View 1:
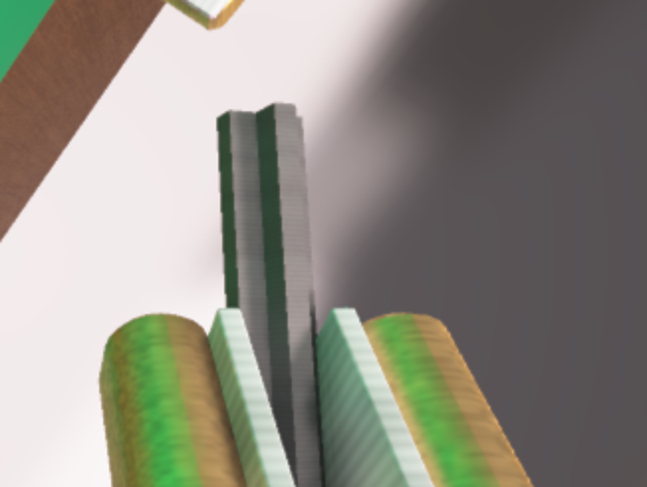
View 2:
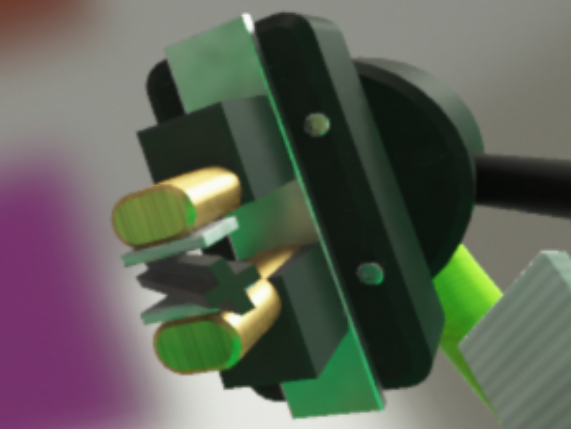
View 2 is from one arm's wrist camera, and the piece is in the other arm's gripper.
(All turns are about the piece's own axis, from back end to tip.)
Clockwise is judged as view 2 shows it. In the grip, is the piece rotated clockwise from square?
No
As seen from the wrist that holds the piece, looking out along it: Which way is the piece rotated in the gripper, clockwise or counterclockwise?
Clockwise
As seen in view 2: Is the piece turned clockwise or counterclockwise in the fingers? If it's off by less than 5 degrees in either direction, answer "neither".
Counterclockwise
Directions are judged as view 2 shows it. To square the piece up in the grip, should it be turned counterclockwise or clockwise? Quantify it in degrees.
Clockwise, 14.5 degrees
